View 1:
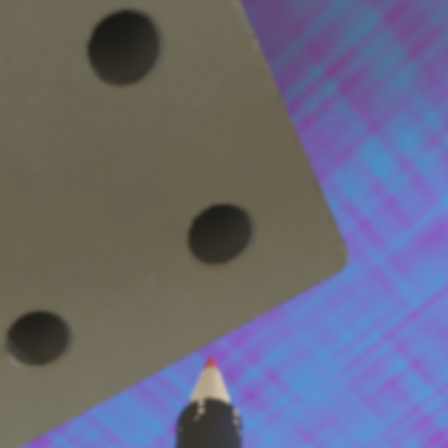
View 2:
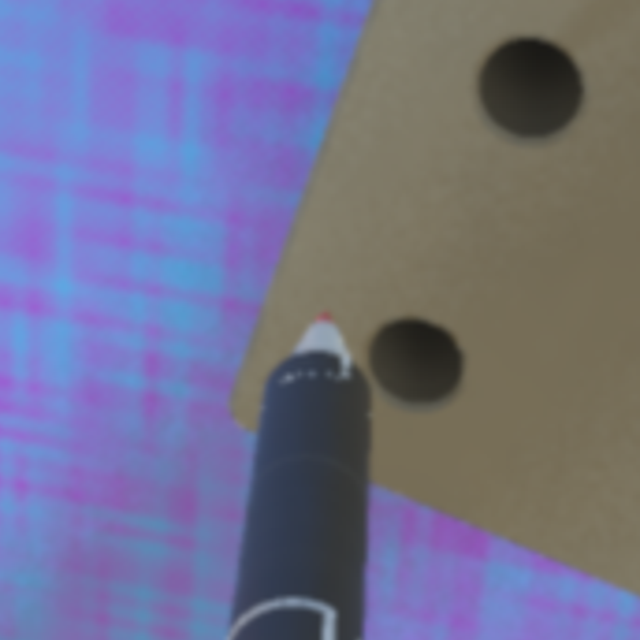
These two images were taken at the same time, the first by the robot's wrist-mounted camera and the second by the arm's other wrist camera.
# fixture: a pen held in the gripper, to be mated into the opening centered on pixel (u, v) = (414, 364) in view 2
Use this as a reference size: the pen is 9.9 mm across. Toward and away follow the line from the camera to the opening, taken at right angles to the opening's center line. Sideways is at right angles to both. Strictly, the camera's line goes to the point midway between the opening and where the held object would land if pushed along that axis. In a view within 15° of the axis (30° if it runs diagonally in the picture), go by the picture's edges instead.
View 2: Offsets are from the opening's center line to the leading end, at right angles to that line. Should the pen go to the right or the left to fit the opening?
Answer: It should go to the right.
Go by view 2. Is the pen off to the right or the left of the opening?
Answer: It's off to the left.
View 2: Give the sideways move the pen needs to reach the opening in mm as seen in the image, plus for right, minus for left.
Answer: +10 mm
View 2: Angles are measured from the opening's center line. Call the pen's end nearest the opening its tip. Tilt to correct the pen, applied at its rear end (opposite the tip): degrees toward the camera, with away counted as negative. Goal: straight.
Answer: -9°
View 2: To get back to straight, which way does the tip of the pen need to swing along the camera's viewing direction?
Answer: Toward the camera
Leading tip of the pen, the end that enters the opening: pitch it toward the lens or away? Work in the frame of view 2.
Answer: Toward the lens
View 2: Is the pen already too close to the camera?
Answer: Yes
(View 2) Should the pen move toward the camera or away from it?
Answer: away
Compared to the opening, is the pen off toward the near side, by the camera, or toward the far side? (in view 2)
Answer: Toward the near side, 9 mm.
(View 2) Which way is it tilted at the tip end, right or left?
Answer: left
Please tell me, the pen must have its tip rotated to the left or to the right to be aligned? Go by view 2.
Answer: To the right.
